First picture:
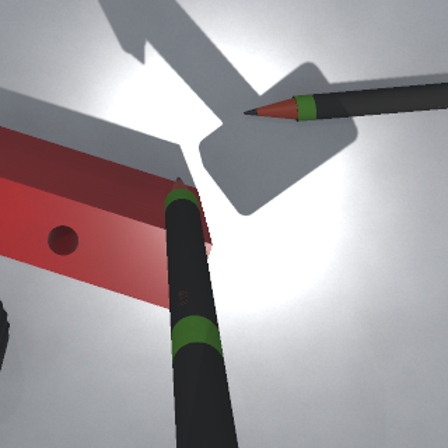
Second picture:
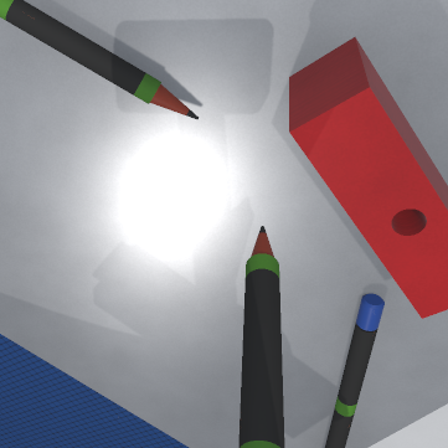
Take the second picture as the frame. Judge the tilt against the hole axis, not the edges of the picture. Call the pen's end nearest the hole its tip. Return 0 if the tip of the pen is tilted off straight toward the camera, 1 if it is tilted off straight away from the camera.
0
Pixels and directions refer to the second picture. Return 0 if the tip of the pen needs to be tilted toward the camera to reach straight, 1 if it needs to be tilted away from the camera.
1
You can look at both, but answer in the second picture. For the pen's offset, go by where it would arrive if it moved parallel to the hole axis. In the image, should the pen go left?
No
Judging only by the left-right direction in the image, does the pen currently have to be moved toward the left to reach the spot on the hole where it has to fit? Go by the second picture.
No
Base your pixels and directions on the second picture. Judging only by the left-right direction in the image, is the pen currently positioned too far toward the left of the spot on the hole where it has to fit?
Yes
